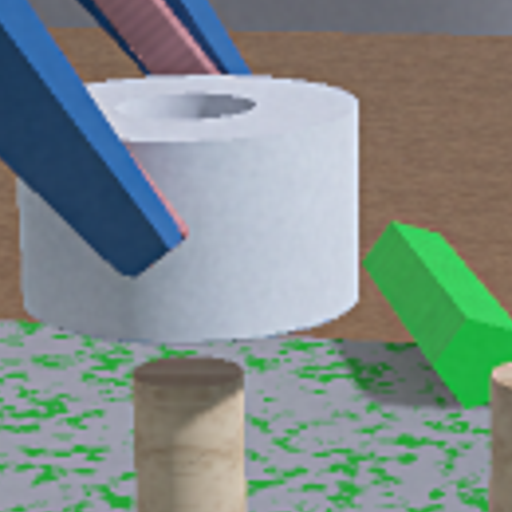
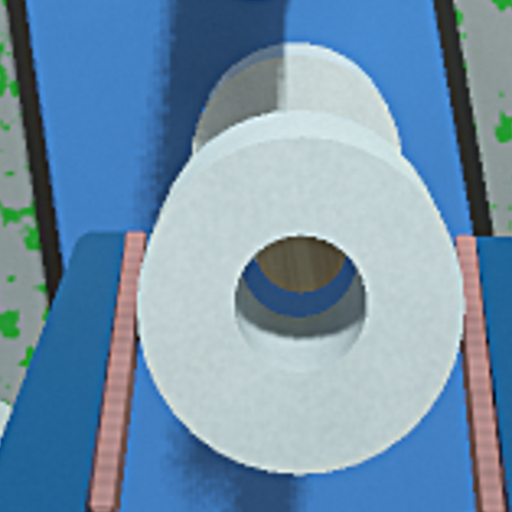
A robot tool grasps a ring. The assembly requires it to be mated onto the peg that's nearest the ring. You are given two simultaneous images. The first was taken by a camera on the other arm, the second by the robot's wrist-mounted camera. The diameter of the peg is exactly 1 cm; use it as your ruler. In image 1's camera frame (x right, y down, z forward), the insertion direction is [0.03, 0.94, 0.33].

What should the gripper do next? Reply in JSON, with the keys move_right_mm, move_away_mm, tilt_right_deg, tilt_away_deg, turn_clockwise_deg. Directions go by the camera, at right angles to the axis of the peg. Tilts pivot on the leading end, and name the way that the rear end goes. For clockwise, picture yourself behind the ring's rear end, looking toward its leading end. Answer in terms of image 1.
{"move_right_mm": -0.4, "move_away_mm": -0.2, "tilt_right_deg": 0, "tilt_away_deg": 0, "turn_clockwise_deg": 0}
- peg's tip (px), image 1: [187, 372]
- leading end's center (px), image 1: [190, 298]
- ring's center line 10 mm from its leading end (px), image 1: [188, 188]
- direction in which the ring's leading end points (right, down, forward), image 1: [0.03, 0.94, 0.33]
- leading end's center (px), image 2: [298, 256]
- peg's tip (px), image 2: [301, 244]
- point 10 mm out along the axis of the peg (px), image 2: [302, 268]
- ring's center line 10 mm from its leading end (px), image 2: [299, 282]
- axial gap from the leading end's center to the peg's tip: 6.7 mm
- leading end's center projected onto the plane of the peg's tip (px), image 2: [297, 241]
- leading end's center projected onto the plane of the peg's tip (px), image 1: [192, 371]
